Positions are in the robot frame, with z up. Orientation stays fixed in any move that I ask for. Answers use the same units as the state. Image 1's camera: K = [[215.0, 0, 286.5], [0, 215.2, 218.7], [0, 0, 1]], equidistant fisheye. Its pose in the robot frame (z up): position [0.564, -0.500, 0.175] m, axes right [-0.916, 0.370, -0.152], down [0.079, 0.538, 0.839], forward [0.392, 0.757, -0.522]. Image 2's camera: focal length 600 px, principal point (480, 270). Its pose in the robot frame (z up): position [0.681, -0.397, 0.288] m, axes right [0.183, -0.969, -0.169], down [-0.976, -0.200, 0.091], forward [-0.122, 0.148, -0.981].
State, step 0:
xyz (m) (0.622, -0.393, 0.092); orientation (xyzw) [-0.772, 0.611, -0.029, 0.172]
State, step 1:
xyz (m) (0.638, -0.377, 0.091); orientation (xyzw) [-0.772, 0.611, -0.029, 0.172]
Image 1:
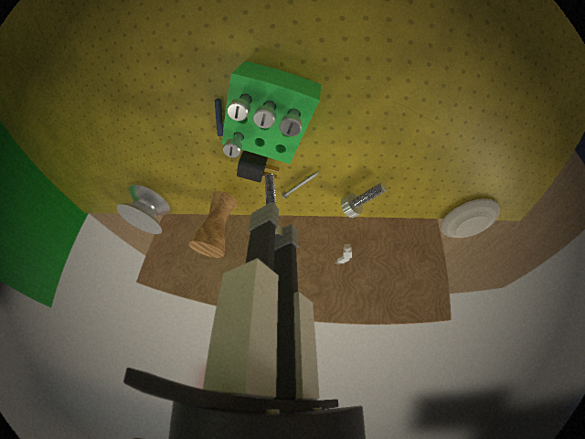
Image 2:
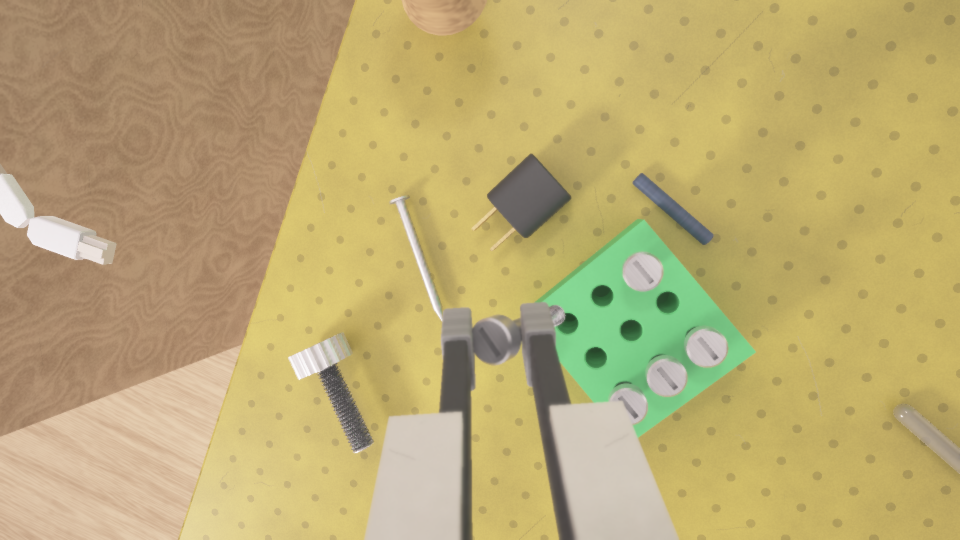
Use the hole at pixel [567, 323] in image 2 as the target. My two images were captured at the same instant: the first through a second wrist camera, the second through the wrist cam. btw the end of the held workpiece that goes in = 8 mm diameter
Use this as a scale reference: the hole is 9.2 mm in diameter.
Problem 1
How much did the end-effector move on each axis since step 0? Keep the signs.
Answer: (0.016, 0.016, -0.001)
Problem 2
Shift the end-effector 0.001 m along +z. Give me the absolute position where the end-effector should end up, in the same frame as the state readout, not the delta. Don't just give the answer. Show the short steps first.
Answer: Now at (0.638, -0.377, 0.091)
Move by (0.000, 0.000, 0.001)
x: 0.638 + 0.000 = 0.638
y: -0.377 + 0.000 = -0.377
z: 0.091 + 0.001 = 0.092
=> (0.638, -0.377, 0.092)
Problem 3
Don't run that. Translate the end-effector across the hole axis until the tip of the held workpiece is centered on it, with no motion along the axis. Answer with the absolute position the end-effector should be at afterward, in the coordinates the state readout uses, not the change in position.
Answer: (0.631, -0.382, 0.091)
